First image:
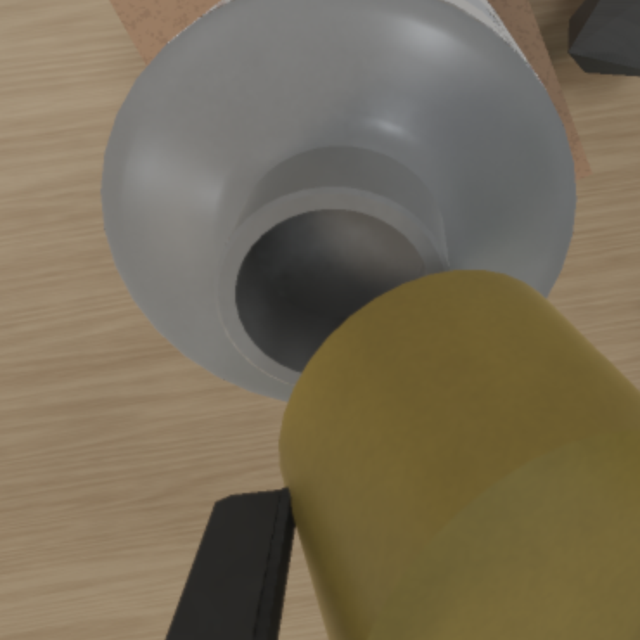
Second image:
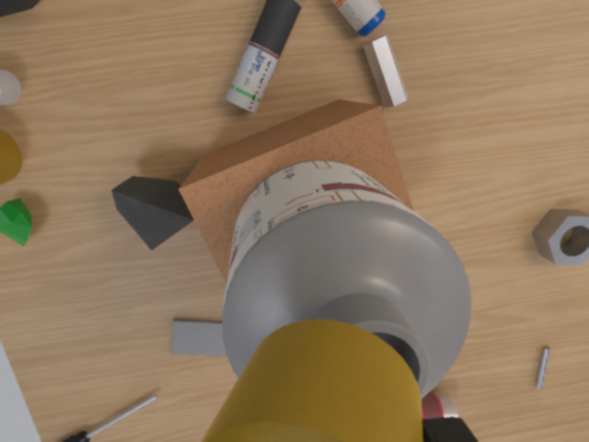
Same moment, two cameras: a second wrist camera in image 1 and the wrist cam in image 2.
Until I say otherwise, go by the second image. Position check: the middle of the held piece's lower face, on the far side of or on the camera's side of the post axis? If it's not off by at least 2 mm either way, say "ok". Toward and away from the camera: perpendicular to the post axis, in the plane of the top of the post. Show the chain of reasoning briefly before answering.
The second image: leading end at [329, 396], post at [369, 377]
The first image: leading end at [435, 409], post at [334, 296]
Let g be the gap along the axis, d the offset away from the second image's camera, and s the offset to the right in the second image
s ≈ -10.7 mm
In the second image it looks 0.9 mm out along the axis: 0.65 g + 0.76 d + 0.05 s = 0.9
In the first image it looks 12.4 mm out along the axis: 0.54 g - 0.75 d + 0.39 s = 12.4
Solving: g = 15.2 mm, d = -11.1 mm
Answer: camera's side
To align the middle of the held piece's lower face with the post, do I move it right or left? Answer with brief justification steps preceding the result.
Leading end at [329, 396], post at [369, 377]
Gap along the axis ≈ 15.3 mm
Pushed straight on, it lands at [320, 355]
Its miss has a component of 40.9 px left
Scale that way ≈ 3.82 px/mm
Offset = 40.9 / 3.82 = 10.7 mm
Answer: right
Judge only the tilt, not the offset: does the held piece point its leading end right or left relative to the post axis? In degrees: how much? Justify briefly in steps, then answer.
Leading end at [329, 396]
10 mm back along its center line: [321, 430]
If it were straight, that would be at [338, 431]
The difference has a component of 16.0 px left
At about 4.96 px/mm, that's 16.0 / 4.96 = 3.2 mm
Its rear end leans asin(3.2 / 10) = 19° that way, so its leading end points right
Answer: right, 19°
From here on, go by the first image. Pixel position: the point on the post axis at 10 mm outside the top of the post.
[327, 339]
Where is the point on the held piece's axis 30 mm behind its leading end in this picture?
[561, 617]
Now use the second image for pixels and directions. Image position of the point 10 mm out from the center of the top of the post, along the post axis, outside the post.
[380, 403]
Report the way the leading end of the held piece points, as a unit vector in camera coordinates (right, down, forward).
[0.25, -0.30, 0.92]
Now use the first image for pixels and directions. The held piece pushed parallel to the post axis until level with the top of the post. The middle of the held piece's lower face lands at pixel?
[430, 336]
